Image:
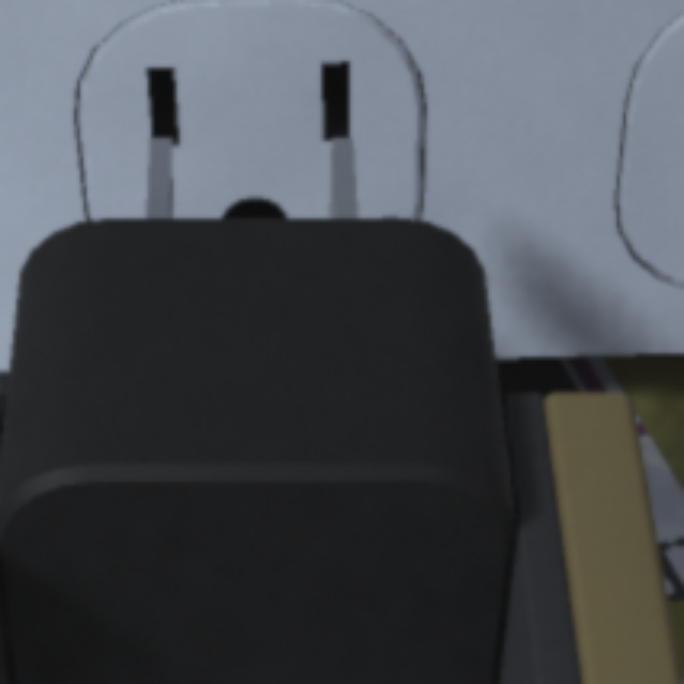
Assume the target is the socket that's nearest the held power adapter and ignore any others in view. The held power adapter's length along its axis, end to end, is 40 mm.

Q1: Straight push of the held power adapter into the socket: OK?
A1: Yes. It's lined up and straight, so push it straight in.
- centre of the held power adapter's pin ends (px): [251, 229]
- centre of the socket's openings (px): [252, 162]
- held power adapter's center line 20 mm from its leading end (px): [252, 415]
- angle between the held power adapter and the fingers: 0°
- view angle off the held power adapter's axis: 38°
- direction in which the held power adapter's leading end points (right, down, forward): [0.00, -0.73, 0.69]
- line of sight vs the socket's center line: 36°
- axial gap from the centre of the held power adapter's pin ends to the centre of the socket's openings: 8 mm
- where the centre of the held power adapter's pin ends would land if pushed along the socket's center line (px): [251, 161]
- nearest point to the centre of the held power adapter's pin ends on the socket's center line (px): [252, 230]
